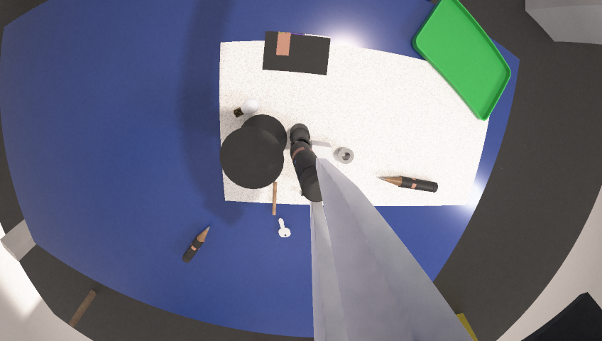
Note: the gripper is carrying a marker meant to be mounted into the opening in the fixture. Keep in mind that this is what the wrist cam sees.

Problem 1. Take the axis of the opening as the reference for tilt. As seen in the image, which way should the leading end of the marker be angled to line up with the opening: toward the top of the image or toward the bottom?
top

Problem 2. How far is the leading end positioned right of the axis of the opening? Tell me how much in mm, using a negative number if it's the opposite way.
-5

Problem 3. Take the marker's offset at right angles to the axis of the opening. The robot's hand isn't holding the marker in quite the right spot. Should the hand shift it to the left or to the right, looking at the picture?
It should shift it to the right.

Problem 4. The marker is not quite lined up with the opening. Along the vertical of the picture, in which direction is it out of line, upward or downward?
Upward

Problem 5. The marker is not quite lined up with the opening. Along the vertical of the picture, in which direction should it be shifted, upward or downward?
Downward
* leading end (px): (295, 142)
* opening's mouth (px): (300, 147)
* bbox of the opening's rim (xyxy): [291, 138, 309, 155]
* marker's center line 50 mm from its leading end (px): (302, 155)
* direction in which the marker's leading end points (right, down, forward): [-0.12, -0.33, 0.93]

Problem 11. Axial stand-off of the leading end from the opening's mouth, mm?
Hard to tell from this far: probably 16 to 42 mm. A closer look would settle it.
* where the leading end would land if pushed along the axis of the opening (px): (295, 137)
